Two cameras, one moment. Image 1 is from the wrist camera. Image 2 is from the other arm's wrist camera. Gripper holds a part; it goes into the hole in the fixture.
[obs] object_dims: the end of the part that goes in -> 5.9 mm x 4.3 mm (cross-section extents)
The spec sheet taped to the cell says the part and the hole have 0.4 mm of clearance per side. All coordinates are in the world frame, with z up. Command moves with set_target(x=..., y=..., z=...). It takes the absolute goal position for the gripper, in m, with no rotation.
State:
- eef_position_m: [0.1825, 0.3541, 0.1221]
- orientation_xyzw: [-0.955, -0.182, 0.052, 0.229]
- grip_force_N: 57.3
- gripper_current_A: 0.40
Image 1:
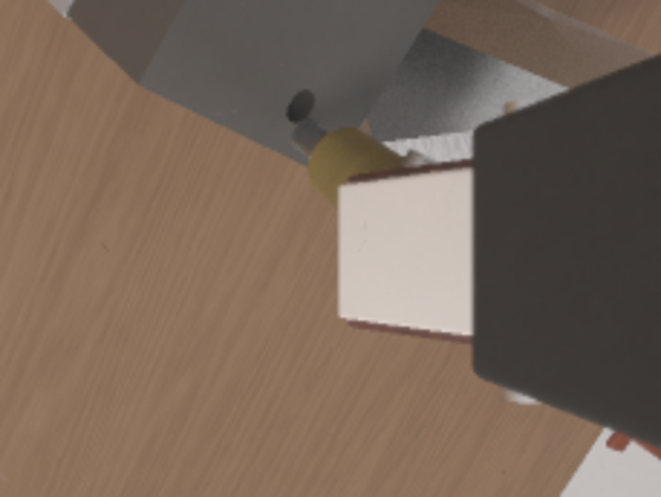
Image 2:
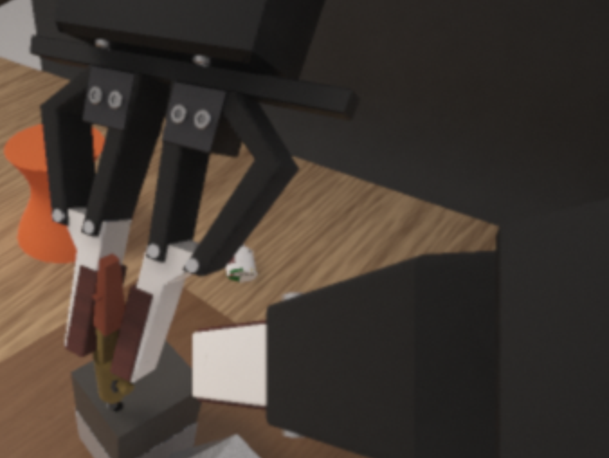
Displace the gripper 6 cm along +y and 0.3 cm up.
set_target(x=0.1825, y=0.4141, z=0.1251)
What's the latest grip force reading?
57.3 N
